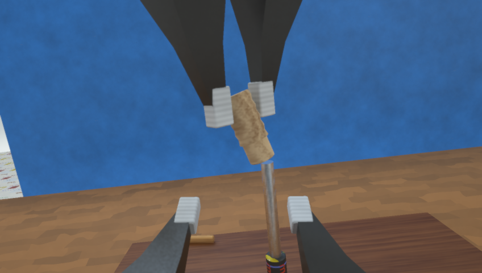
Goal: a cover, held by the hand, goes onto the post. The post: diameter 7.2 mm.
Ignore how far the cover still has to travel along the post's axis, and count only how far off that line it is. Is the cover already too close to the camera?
Yes

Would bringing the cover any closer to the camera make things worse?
Yes

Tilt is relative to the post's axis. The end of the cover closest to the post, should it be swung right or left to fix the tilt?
It should be swung left.

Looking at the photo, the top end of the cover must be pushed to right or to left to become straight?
right

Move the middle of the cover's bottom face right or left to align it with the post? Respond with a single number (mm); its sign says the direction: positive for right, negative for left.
2.1

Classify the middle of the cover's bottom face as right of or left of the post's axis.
left

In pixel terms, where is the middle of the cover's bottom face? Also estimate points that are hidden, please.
(262, 158)

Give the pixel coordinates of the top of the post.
(266, 162)

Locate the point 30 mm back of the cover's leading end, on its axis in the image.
(236, 100)

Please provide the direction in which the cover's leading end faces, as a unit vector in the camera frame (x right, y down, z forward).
[0.41, 0.90, 0.16]

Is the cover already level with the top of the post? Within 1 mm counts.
no

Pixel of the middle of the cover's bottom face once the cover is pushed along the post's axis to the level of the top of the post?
(264, 176)

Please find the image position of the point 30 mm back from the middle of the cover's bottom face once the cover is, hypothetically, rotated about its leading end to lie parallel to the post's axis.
(256, 95)
